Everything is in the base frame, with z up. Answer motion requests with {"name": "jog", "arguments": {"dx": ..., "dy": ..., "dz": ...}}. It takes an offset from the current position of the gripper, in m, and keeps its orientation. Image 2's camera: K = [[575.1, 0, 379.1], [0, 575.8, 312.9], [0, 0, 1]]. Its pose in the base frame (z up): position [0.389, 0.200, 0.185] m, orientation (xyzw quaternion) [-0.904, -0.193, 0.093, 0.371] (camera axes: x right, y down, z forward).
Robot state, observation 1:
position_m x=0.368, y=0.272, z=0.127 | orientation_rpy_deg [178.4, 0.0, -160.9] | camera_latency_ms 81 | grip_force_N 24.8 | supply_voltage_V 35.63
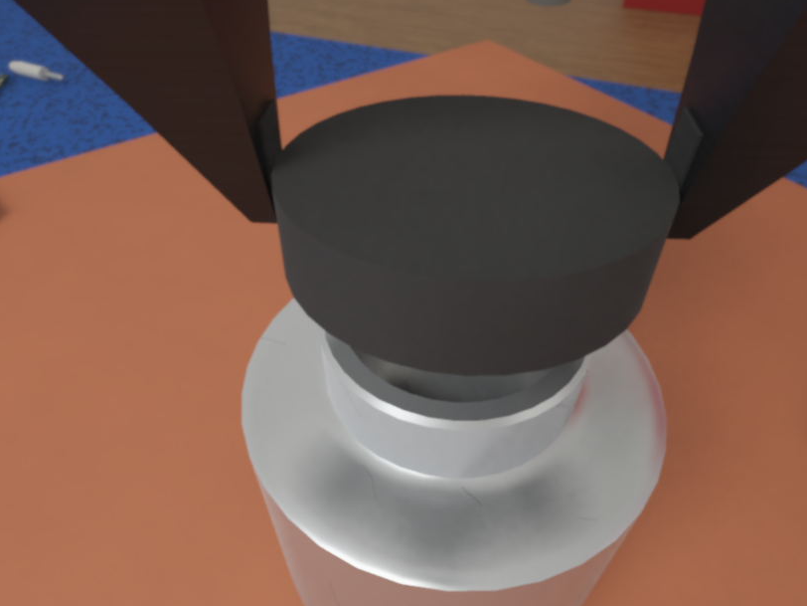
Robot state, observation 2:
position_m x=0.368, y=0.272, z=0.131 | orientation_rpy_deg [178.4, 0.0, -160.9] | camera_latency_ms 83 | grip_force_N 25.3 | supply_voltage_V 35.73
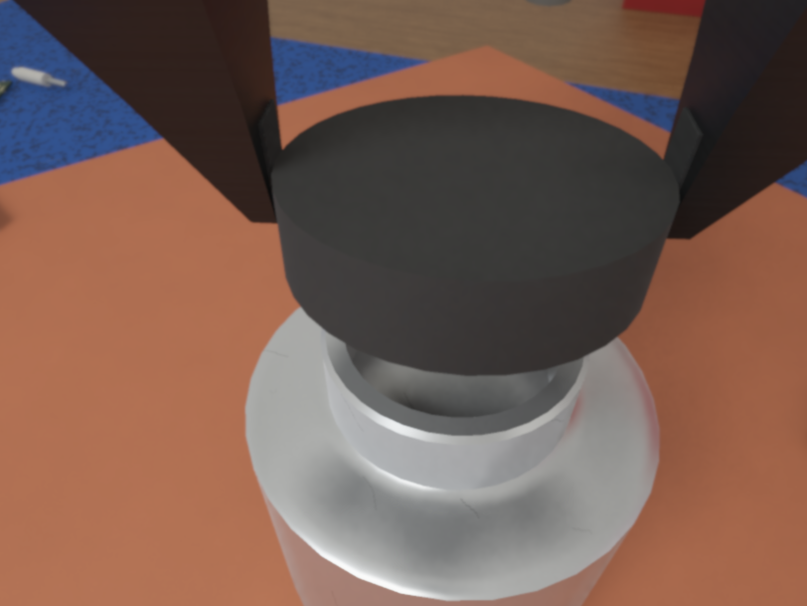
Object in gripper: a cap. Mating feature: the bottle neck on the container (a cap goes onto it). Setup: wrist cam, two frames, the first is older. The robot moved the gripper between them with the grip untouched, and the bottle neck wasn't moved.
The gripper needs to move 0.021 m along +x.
{"name": "jog", "arguments": {"dx": 0.021, "dy": 0.000, "dz": 0.000}}
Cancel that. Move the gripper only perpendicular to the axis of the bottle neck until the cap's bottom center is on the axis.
{"name": "jog", "arguments": {"dx": -0.001, "dy": 0.002, "dz": 0.000}}
